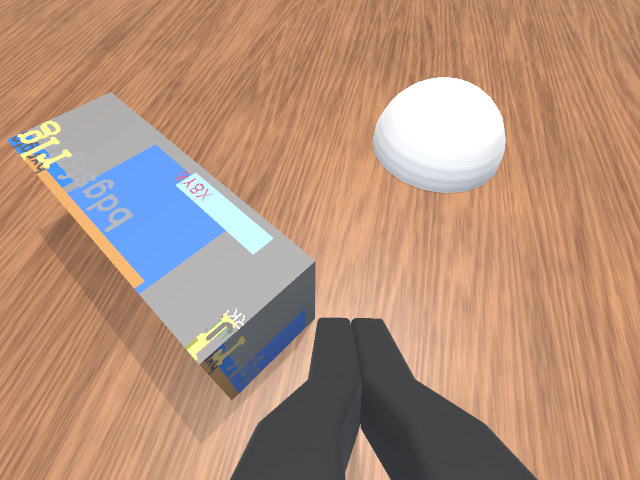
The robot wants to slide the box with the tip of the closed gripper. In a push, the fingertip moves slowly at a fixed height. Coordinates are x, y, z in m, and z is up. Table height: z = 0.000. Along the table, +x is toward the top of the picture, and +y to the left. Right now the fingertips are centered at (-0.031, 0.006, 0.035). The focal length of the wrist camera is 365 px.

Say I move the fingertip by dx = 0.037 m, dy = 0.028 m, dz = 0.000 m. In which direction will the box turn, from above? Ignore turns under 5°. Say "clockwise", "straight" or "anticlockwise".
anticlockwise
